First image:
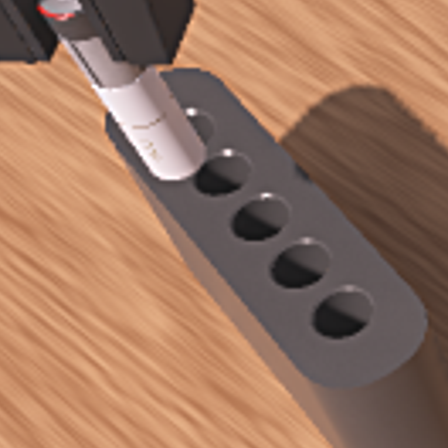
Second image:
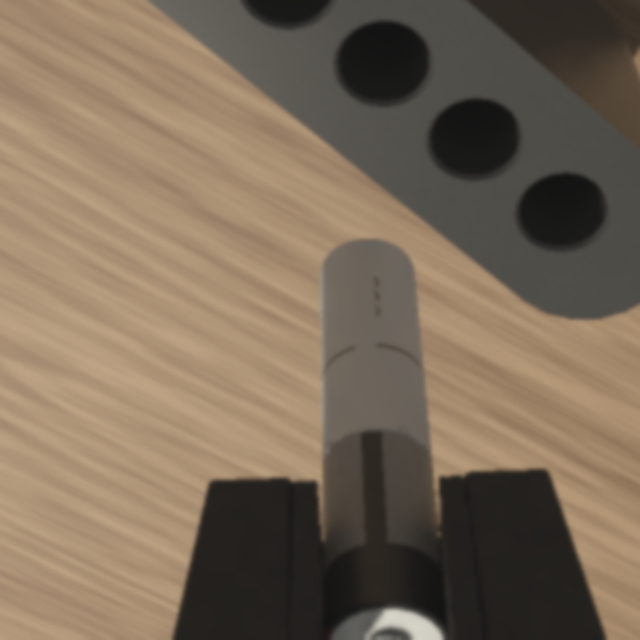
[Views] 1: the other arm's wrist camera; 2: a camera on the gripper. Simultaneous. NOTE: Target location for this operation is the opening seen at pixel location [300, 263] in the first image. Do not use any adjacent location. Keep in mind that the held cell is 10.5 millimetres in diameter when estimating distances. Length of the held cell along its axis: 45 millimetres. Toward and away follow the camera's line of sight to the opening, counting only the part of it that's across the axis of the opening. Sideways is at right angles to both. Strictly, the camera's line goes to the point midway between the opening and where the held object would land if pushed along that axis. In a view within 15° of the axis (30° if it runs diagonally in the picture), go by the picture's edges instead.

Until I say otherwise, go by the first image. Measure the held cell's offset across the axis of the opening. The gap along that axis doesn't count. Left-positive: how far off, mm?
10.9 mm

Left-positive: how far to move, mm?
-10.9 mm

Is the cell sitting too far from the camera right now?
Yes

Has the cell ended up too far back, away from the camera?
Yes

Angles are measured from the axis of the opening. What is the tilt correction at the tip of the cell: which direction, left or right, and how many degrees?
Left, 3°

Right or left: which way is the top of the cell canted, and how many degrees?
Left, 3 degrees

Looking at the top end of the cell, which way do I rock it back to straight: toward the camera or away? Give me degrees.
Away from the camera, 4°

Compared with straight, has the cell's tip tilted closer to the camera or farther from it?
Farther from the camera.

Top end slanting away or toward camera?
toward
